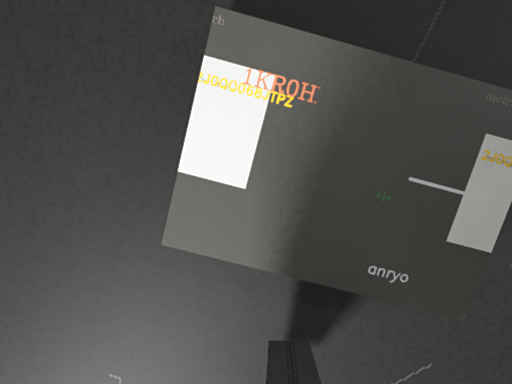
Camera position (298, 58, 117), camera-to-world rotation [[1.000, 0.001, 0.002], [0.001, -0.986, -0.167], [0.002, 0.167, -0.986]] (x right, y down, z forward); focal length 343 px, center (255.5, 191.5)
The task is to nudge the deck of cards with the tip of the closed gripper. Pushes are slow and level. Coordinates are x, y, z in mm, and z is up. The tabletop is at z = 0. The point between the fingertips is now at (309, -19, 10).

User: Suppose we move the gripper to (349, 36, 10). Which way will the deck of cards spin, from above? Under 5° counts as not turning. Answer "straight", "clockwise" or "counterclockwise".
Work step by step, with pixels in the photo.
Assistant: The push goes from (288, 363) to (416, 206).
In the photo, it goes mostly up.
The center of mass is at (341, 171).
The push's line passes right of the center of mass.
Pushing up, right of the center of mass, turns it counterclockwise.
Answer: counterclockwise
